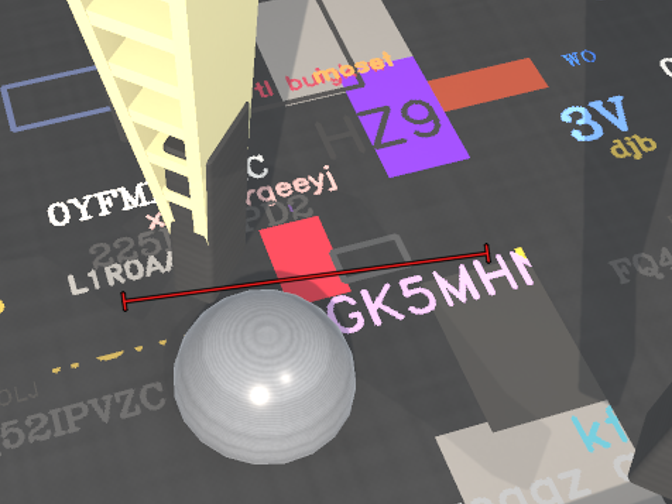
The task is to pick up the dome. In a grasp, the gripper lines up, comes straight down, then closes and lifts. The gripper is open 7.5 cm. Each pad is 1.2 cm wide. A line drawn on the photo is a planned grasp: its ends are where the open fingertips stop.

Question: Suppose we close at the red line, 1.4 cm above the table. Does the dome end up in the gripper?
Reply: No
